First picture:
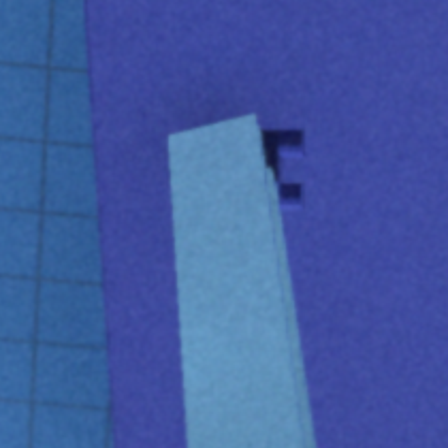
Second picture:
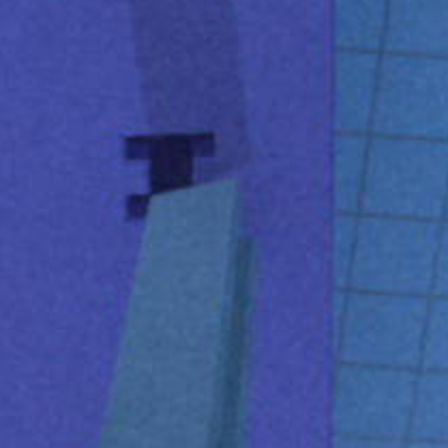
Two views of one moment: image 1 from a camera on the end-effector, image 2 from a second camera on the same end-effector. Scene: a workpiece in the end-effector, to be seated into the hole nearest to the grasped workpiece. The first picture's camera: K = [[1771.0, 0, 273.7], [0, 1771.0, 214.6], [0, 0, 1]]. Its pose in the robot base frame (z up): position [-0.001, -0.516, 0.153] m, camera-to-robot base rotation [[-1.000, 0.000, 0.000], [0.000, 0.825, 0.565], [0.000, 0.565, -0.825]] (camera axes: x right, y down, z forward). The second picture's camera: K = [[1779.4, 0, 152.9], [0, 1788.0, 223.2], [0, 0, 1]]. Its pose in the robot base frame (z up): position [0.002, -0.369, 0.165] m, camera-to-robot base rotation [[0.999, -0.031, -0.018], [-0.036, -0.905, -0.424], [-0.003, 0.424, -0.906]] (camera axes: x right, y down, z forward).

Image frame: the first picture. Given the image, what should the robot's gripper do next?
Swing the workpiece's back end 4.7 deg left, pivoting on its tip. Twist it 13.8 deg clockwise, as seen from its back end. Move the workpiece 2.9 mm right and 3.0 mm to the far side. Then push it straight in.

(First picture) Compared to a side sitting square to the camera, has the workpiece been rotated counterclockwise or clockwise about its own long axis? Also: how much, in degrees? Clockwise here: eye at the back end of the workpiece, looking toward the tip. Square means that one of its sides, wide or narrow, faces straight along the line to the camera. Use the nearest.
Counterclockwise, 9.5 deg
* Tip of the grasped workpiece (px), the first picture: (222, 158)
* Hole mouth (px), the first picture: (256, 170)
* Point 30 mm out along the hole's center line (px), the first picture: (252, 392)
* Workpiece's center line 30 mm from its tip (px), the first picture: (247, 385)
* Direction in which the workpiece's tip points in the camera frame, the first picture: [-0.08, -0.56, 0.82]
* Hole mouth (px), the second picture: (171, 177)
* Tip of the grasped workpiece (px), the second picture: (205, 224)
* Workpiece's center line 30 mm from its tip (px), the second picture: (180, 404)
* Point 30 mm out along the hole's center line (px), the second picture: (173, 345)
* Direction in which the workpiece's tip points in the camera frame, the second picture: [0.09, -0.42, 0.90]
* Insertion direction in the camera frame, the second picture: [0.00, -0.42, 0.91]
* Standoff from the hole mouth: 3.0 mm
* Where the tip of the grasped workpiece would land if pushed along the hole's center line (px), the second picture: (204, 209)
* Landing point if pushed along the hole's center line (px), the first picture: (223, 139)

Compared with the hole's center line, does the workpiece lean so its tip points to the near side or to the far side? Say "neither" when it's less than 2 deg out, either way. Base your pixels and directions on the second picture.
neither

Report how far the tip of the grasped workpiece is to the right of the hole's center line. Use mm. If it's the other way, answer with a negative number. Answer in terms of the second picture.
2.8

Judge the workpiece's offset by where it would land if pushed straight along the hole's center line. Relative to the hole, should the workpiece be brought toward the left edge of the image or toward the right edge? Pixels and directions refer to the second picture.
It should be brought toward the left edge.
